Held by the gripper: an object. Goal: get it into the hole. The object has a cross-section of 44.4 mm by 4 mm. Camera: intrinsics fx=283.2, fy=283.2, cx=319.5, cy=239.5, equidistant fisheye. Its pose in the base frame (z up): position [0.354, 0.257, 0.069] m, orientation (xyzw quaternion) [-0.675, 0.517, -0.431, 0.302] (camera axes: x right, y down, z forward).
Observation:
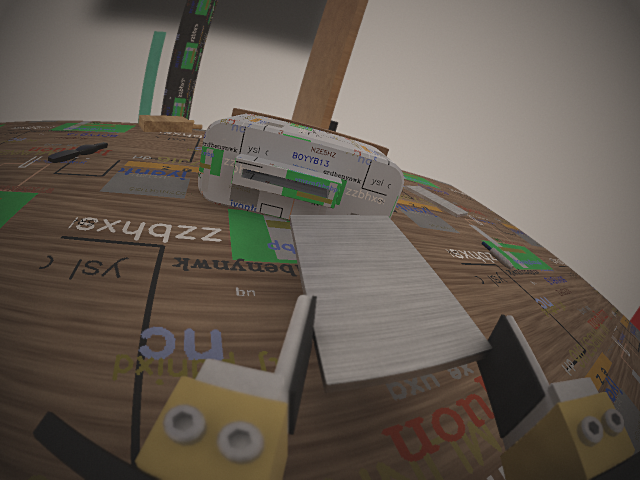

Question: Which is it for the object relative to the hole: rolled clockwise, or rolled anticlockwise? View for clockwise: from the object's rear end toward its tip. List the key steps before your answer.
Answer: Across its tip, its midline runs from (289,219) to (386,219)
Matched to the hole, that would run from (291,209) to (384,227)
So it's rolled about 11° anticlockwise
Answer: Anticlockwise
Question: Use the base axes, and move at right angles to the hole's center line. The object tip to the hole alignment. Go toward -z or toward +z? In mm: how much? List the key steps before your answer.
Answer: Move to the right ≈ -26.0 mm, along [0.12, -0.96, 0.24]
Move further from the camera ≈ -9.3 mm, along [0.03, -0.24, -0.97]
z: -26.0 × 0.24 + -9.3 × -0.97 = 2.8 mm
Answer: 2.8 mm +z
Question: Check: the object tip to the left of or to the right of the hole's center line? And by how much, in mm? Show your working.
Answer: Tip at (340,219), hole at (285,183)
Gap along the axis ≈ 22.3 mm
Pushed straight in, it lands at (336,201)
Its miss has a component of 51.7 px to the right
Scale that way ≈ 1.99 px/mm
Offset = 51.7 / 1.99 = 26.0 mm
Answer: 26.0 mm right
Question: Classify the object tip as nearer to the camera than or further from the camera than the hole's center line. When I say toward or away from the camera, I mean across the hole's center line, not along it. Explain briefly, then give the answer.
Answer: Tip at (340,219), hole at (285,183)
Gap along the axis ≈ 22.3 mm
Pushed straight in, it lands at (336,201)
Its miss has a component of 17.5 px further from the camera
Scale that way ≈ 1.88 px/mm
Offset = 17.5 / 1.88 = 9.3 mm
Answer: Further
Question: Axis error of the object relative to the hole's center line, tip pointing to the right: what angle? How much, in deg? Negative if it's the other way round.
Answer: -9
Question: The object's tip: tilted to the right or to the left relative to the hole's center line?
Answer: Left
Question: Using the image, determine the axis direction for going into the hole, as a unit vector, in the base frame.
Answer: [0.99, 0.12, 0.00]
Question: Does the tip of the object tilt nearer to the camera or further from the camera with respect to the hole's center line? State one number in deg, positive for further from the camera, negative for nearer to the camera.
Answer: -2
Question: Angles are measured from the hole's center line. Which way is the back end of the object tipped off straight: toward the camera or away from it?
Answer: The back end is tipped away from the camera.
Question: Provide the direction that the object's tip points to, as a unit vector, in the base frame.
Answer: [0.96, 0.28, 0.00]
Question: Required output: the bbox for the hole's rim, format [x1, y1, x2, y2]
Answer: [241, 168, 330, 198]
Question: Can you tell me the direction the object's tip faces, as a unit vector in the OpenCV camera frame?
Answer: [-0.18, -0.50, 0.85]
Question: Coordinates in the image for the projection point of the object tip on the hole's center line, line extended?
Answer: (280,197)
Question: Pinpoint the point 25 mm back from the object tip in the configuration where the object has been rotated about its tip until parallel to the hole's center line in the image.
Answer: (346,246)
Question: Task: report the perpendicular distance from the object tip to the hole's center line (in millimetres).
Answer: 27.6
